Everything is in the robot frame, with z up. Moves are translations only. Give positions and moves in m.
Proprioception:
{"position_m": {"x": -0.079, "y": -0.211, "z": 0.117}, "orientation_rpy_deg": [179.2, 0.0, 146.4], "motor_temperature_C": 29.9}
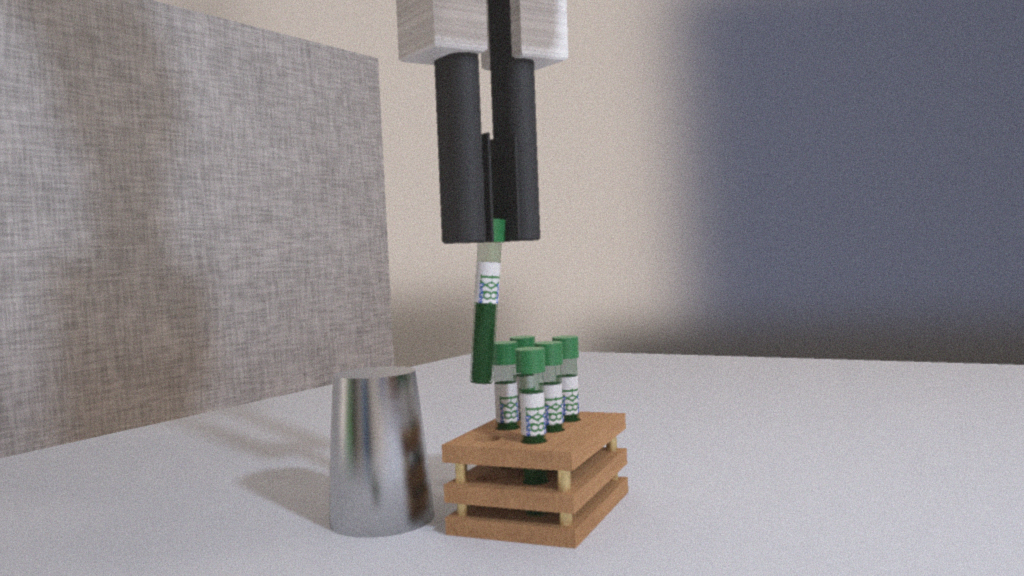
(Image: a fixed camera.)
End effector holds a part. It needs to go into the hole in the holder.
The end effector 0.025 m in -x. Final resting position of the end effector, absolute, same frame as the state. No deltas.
{"x": -0.104, "y": -0.211, "z": 0.117}

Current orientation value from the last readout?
[179.2, 0.0, 146.4]
